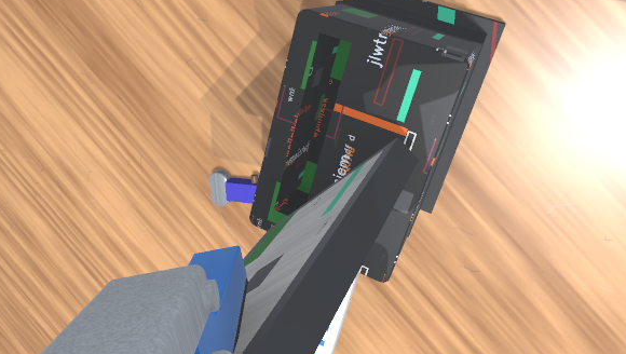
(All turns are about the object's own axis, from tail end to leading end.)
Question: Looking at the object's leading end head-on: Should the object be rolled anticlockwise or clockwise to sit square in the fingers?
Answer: anticlockwise
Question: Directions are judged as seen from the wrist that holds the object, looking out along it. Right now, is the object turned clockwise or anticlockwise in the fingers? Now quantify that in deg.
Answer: 30.5 degrees anticlockwise
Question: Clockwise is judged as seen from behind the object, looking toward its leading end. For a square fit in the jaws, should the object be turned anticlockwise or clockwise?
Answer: clockwise
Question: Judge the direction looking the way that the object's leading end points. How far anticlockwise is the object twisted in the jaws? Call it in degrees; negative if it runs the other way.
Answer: 30.5
